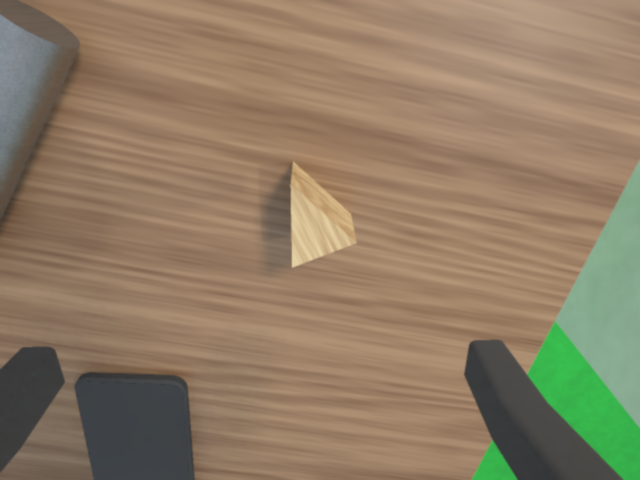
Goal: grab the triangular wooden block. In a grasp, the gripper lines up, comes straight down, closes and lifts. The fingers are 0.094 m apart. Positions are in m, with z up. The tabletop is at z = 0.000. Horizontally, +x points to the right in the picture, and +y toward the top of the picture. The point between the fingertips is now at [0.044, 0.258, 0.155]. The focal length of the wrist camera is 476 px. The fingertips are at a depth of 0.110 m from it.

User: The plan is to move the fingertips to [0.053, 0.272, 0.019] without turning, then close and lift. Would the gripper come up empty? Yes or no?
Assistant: Yes
